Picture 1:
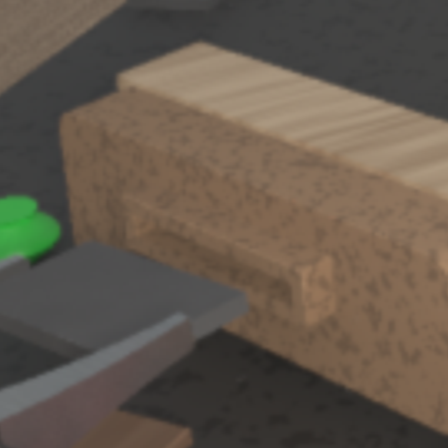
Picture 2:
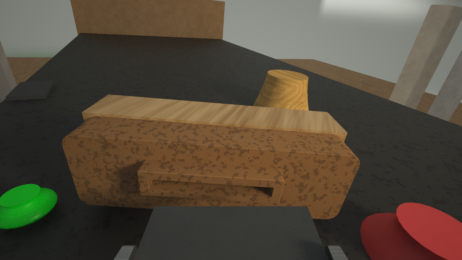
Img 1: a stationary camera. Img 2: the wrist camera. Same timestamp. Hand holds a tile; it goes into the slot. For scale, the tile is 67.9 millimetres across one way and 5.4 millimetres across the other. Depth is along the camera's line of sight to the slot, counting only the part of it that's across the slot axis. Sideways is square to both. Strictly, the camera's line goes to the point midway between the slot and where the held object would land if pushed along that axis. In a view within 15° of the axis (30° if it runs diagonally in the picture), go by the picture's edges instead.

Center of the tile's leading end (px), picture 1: (167, 273)
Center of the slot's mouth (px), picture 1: (209, 259)
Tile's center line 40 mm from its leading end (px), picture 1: (44, 336)
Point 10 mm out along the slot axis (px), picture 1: (182, 273)
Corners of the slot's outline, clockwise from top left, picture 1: (132, 214), (290, 283), (293, 307), (135, 236)
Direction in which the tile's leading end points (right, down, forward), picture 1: [0.68, -0.24, 0.70]
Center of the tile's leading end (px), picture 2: (230, 210)
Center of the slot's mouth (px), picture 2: (211, 188)
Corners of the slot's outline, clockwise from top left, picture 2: (147, 179), (273, 187), (271, 197), (148, 189)
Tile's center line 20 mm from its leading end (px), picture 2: (230, 252)
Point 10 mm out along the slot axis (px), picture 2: (209, 202)
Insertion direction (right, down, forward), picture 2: [0.00, -0.47, 0.88]
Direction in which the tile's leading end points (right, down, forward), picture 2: [0.00, -0.47, 0.88]
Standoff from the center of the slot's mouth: 0.0225 m
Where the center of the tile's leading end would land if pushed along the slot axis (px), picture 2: (230, 177)
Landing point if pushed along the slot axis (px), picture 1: (230, 241)

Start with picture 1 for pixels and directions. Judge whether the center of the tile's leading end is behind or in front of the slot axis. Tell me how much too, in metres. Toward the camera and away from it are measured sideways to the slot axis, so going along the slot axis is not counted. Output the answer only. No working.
In front, 0.0135 m

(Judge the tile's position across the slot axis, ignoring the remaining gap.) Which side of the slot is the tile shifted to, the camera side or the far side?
The camera side, 13.5 mm.

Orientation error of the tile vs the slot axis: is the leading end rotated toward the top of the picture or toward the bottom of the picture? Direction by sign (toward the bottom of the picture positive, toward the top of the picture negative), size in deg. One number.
0.0
